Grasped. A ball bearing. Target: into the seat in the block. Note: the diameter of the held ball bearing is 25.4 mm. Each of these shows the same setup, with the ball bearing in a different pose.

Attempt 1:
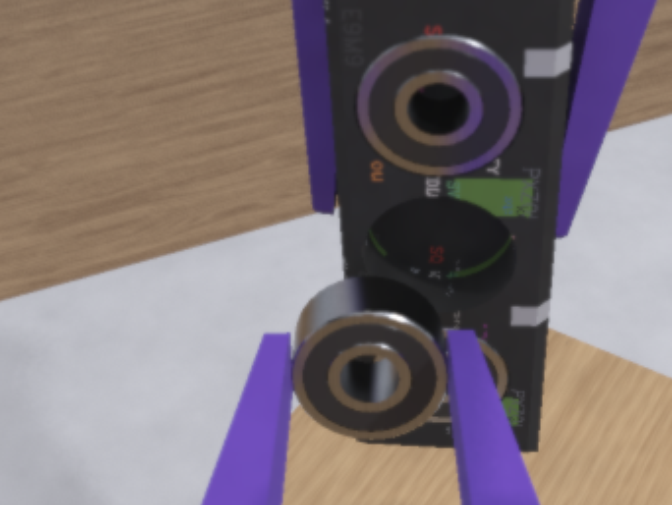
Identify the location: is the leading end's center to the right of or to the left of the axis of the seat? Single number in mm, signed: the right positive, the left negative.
-11
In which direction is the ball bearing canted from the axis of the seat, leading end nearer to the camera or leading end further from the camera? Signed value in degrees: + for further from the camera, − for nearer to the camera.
10
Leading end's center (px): (369, 339)
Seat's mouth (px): (438, 257)
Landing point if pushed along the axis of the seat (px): (373, 304)
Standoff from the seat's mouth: 9 mm

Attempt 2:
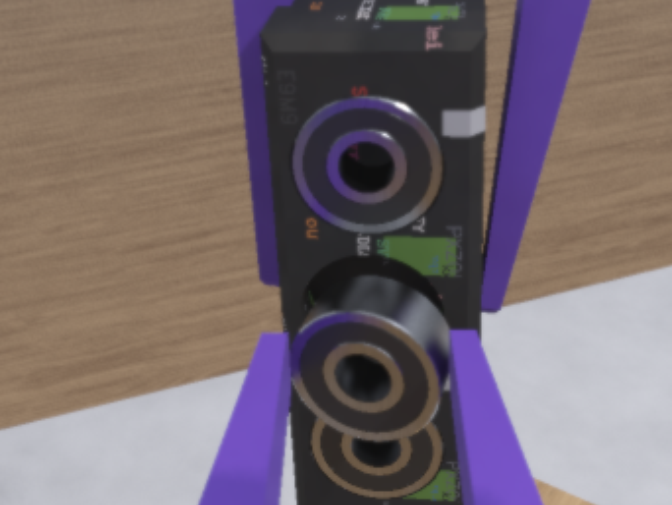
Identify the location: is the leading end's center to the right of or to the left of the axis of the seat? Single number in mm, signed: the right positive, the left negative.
2
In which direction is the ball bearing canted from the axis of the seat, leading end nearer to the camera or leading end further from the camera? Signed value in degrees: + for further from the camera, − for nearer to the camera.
-1
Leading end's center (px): (379, 340)
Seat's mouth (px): (371, 317)
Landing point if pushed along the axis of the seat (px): (383, 314)
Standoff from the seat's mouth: 8 mm

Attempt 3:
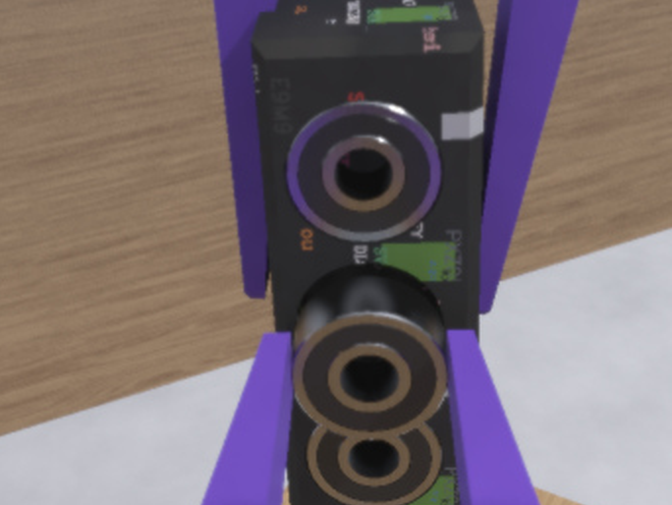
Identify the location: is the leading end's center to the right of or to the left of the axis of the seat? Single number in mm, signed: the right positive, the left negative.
0
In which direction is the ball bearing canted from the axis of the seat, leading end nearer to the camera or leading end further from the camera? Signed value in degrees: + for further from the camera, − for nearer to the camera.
0
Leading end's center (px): (369, 339)
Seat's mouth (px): (369, 326)
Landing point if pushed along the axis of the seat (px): (369, 326)
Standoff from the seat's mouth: 4 mm

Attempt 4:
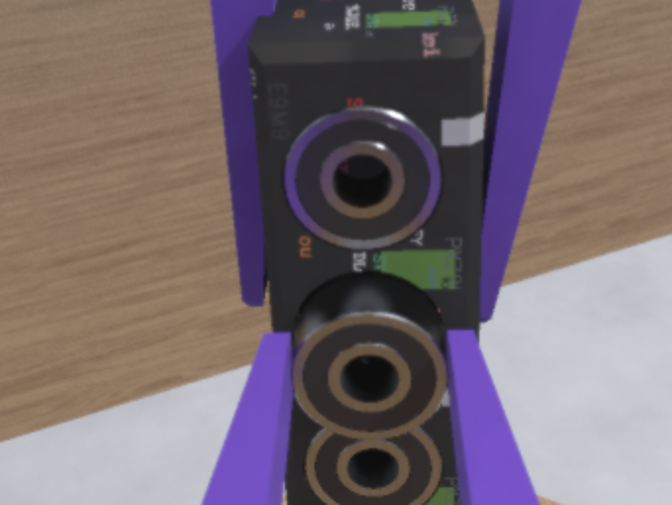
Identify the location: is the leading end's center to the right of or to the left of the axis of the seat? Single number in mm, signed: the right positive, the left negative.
0
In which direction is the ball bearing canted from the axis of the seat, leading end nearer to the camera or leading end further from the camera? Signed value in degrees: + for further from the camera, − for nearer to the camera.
0
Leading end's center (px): (369, 339)
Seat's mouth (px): (368, 335)
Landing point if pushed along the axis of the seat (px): (369, 335)
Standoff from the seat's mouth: 1 mm
